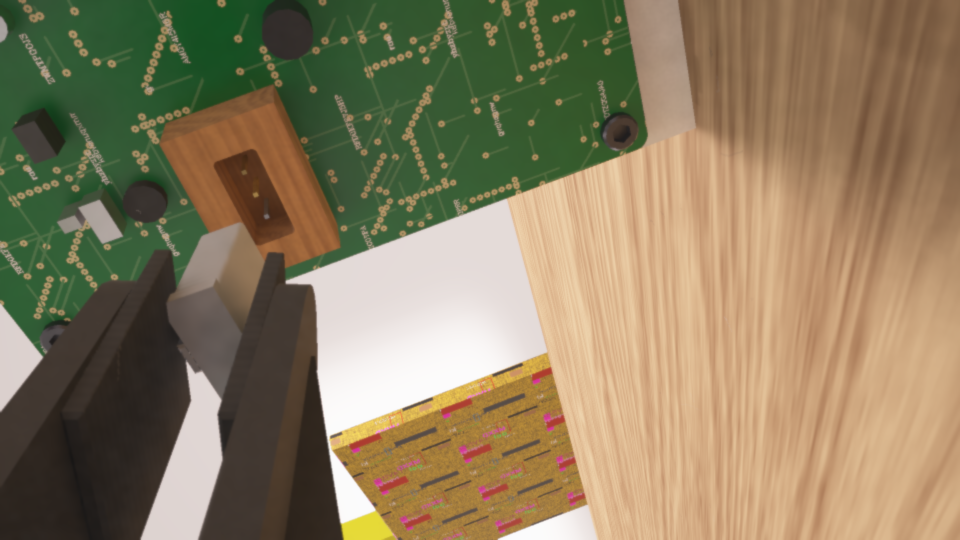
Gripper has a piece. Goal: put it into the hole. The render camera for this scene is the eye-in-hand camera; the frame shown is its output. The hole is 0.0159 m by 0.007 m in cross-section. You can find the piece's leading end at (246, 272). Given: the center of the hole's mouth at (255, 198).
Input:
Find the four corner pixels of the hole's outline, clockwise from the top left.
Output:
(211, 163), (254, 147), (296, 232), (256, 246)
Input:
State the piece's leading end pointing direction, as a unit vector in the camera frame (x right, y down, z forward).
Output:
[-0.08, -0.49, 0.87]
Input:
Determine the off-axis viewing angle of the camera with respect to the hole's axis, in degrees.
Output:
25 deg
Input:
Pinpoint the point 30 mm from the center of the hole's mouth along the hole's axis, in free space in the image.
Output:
(251, 299)
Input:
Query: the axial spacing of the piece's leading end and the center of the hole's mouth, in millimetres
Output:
13.8 mm
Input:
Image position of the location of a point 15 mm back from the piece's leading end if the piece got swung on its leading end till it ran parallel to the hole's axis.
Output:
(243, 329)
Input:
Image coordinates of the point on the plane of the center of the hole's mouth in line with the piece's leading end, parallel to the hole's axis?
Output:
(248, 229)
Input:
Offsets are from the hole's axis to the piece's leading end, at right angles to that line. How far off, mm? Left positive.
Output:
0.8 mm
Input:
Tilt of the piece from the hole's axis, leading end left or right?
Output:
Right
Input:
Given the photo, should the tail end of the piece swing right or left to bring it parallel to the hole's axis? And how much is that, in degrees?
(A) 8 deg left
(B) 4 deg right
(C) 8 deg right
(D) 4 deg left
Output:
C
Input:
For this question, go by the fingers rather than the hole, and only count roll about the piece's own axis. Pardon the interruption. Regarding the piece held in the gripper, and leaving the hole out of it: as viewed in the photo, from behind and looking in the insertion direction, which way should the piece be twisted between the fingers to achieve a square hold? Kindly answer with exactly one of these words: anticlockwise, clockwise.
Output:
clockwise
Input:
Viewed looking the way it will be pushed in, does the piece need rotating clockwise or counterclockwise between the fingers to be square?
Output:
clockwise
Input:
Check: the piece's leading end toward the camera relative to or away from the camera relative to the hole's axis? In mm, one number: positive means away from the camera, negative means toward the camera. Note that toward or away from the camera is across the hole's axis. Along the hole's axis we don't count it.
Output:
5.5
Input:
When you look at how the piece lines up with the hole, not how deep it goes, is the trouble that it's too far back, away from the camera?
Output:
Yes
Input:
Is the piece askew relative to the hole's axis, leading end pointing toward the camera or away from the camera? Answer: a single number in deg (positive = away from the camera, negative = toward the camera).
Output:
0
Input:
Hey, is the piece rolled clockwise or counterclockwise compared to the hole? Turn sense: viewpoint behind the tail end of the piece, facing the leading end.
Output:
Counterclockwise
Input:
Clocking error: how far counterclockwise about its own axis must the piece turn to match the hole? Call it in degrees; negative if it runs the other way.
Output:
-2
